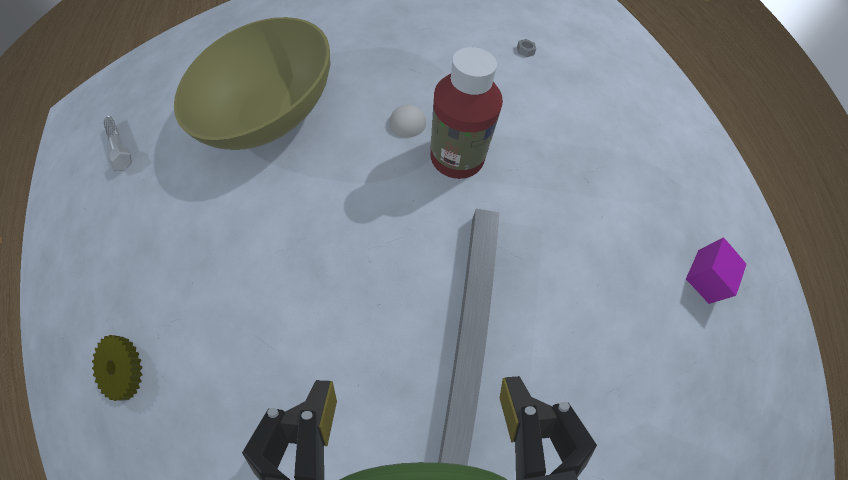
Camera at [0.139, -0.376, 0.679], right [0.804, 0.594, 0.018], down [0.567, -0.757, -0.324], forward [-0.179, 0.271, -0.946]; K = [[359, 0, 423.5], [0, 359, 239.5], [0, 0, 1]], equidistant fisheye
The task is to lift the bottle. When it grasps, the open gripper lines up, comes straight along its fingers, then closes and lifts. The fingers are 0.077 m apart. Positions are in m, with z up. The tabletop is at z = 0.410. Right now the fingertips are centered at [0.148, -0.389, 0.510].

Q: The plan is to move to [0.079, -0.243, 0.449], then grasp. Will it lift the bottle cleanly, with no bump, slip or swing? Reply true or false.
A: false
